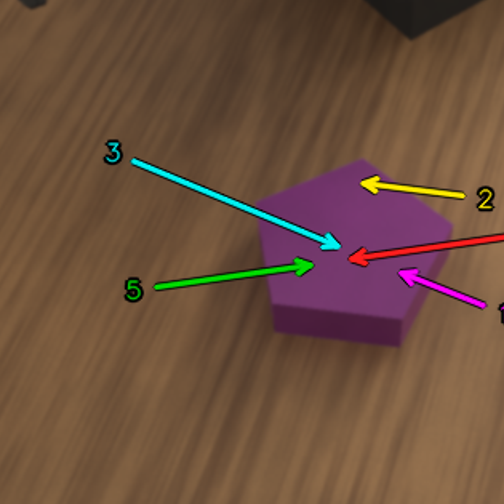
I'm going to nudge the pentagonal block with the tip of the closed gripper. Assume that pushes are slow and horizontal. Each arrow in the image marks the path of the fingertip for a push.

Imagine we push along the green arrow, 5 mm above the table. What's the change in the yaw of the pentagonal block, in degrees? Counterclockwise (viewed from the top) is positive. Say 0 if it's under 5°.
0
